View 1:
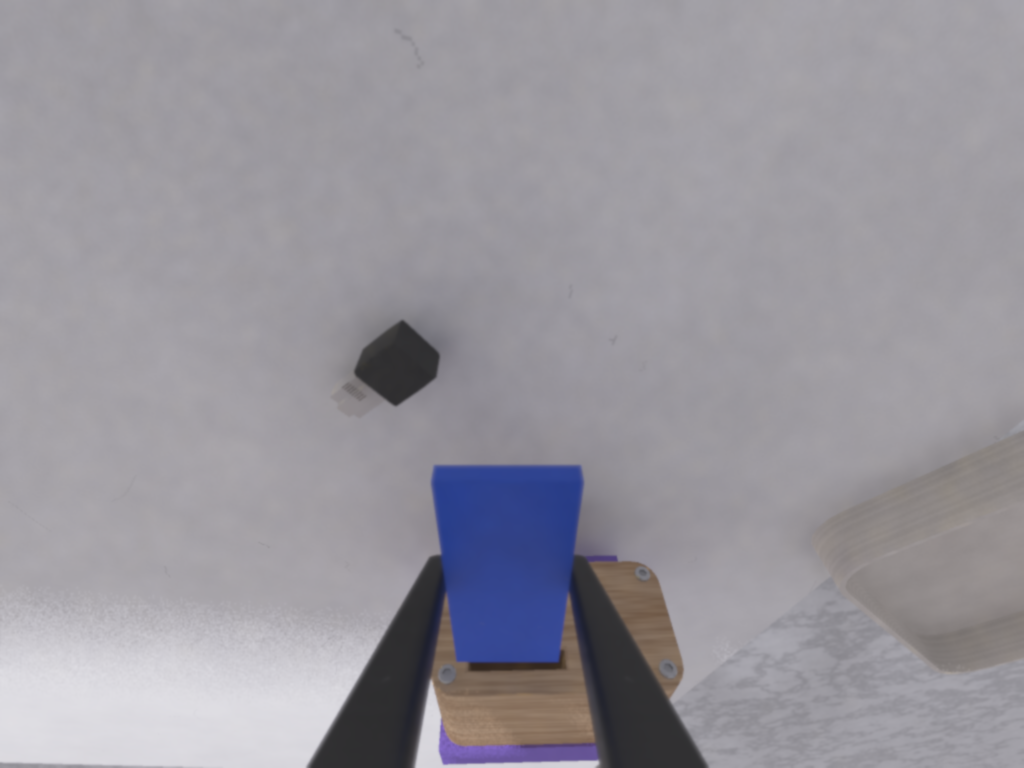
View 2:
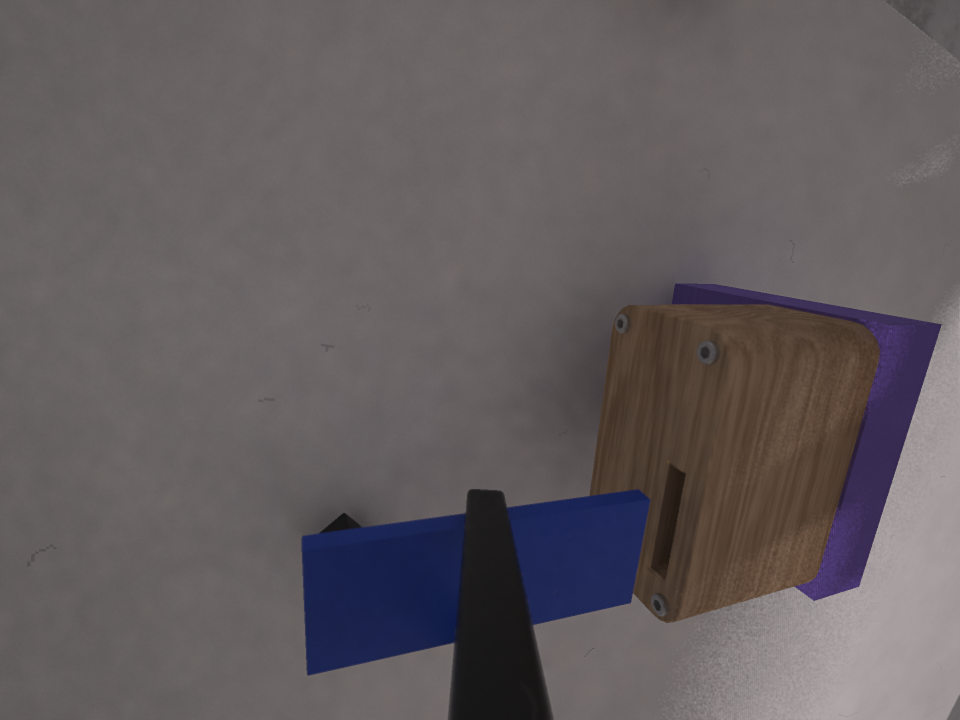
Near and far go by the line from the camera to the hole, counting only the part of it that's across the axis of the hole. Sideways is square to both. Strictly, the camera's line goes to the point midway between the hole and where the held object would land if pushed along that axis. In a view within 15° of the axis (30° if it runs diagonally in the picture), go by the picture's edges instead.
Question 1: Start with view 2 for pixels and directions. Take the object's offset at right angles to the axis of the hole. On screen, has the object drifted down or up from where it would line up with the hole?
Down

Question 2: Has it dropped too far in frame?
Yes

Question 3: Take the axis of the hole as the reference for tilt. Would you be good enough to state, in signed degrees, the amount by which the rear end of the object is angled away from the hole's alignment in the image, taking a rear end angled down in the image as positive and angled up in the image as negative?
-2°

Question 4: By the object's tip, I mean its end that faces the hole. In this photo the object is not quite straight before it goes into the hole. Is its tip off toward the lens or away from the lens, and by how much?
Toward the lens, 2°

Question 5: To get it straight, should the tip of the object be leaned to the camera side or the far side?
Lean it 2° to the far side.

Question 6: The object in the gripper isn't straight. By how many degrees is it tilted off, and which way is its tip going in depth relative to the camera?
2°, tip toward the camera
